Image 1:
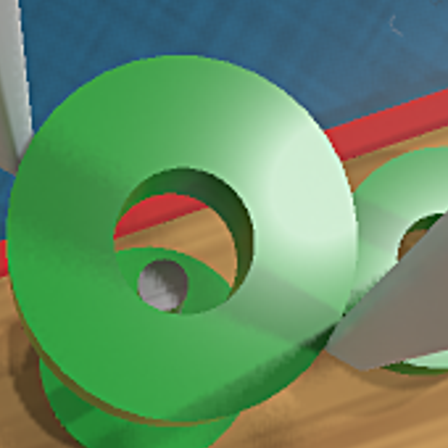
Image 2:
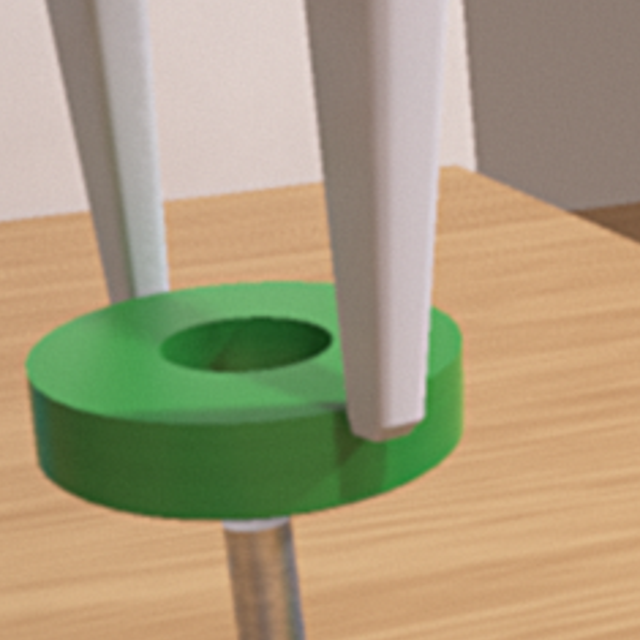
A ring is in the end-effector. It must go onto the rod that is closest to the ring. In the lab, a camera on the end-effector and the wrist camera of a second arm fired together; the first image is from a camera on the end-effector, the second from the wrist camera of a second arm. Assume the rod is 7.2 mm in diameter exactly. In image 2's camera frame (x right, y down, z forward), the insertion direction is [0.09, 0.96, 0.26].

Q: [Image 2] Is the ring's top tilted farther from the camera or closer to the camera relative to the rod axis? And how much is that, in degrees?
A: closer, 5°
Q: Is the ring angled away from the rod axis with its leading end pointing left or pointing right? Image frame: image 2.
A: left
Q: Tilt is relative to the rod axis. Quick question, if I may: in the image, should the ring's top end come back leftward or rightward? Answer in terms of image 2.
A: It should come back 3° leftward.
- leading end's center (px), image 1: [172, 262]
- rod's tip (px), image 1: [163, 284]
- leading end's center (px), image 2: [252, 431]
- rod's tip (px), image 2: [256, 518]
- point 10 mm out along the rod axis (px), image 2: [245, 426]
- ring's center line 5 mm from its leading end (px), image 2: [249, 385]
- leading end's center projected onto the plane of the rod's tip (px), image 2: [263, 517]
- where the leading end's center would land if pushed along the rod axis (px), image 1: [167, 281]
